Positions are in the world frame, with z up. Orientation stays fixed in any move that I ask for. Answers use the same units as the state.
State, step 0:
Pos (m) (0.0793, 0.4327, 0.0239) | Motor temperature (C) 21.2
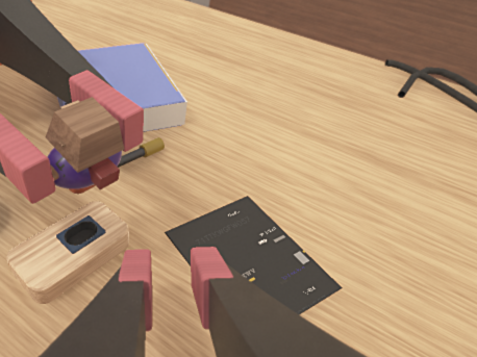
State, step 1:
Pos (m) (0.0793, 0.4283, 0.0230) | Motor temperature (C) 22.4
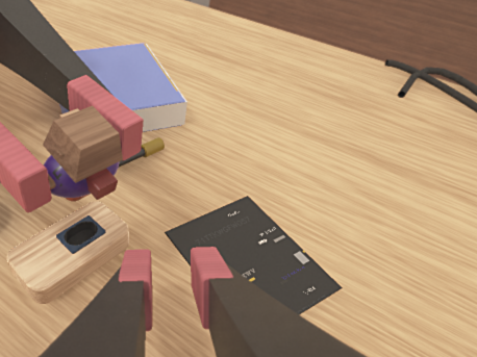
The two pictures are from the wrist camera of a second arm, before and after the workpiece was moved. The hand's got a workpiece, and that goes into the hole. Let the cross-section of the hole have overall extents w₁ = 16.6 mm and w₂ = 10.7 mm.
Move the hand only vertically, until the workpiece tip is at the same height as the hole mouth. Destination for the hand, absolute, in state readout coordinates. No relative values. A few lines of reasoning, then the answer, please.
Now at (0.0793, 0.4283, 0.0230)
Move by (0.0000, 0.0000, -0.0305)
x: 0.0793 + 0.0000 = 0.0793
y: 0.4283 + 0.0000 = 0.4283
z: 0.0230 - 0.0305 = -0.0075
Answer: (0.0793, 0.4283, -0.0075)
